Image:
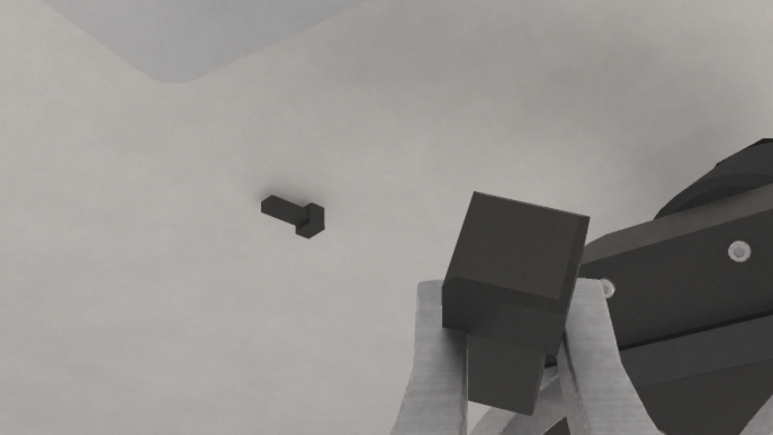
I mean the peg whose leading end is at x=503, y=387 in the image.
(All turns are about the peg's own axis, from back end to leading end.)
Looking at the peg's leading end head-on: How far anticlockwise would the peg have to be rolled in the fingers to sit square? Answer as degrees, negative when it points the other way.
-16
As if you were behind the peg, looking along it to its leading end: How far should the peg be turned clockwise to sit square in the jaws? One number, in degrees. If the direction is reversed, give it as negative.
-16
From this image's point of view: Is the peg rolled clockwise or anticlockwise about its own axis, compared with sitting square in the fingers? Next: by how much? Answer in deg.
16 degrees clockwise
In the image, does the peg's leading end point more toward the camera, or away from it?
away
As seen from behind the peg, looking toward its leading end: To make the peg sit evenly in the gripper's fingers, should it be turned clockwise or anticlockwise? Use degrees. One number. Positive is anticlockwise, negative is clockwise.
16
